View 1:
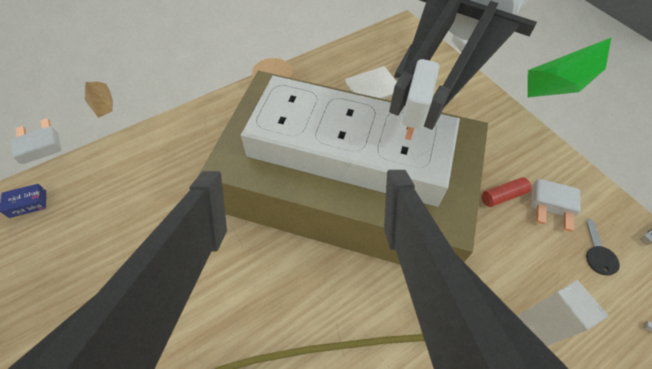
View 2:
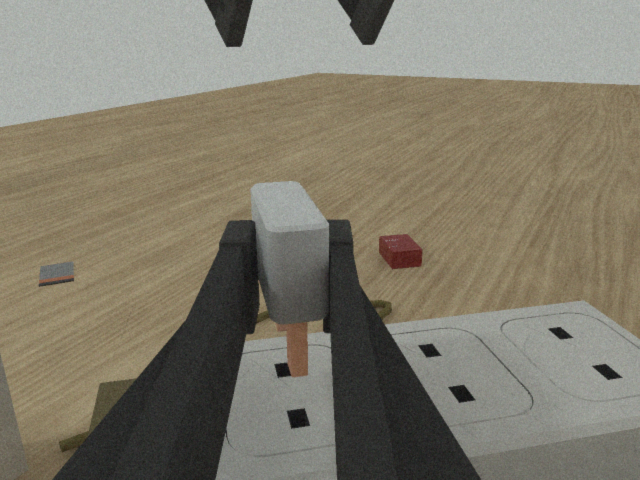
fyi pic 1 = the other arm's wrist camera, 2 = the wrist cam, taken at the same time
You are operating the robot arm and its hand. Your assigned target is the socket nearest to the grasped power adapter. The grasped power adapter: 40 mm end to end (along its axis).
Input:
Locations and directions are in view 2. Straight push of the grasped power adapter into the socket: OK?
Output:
Yes. It's lined up and straight, so guide it straight in.
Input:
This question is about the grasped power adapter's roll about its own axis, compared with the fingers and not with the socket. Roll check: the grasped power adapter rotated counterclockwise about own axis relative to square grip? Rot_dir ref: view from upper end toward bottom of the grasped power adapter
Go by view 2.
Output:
Yes
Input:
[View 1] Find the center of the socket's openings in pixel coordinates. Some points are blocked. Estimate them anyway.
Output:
(407, 138)
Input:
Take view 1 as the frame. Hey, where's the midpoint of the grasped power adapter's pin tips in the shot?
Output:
(411, 124)
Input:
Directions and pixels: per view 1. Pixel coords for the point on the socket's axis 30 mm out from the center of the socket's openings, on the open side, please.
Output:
(416, 109)
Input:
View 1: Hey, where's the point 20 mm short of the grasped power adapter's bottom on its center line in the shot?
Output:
(417, 103)
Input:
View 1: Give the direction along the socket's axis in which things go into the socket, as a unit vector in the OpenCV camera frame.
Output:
[-0.01, 0.53, 0.85]
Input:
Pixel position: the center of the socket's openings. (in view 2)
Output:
(290, 392)
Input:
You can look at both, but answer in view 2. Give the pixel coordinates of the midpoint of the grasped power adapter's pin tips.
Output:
(289, 346)
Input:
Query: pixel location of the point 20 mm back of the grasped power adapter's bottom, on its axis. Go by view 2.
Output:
(288, 277)
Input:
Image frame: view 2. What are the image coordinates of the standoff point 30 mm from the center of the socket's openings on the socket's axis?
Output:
(287, 293)
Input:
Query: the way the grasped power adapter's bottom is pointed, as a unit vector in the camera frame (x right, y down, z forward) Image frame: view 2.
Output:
[0.01, 0.93, 0.36]
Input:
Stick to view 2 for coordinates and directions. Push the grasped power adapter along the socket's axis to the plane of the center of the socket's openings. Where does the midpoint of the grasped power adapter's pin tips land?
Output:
(291, 393)
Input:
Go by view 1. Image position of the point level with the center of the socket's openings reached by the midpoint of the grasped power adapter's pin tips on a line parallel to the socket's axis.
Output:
(407, 137)
